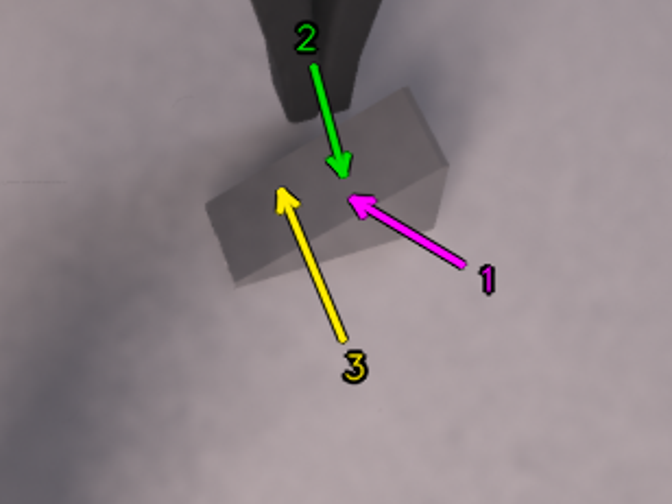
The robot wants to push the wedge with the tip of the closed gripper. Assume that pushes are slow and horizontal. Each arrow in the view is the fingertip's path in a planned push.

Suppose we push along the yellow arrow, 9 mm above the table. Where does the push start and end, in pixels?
From [343, 339] to [281, 191]

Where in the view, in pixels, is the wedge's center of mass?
[347, 190]

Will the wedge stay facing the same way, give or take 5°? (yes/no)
no
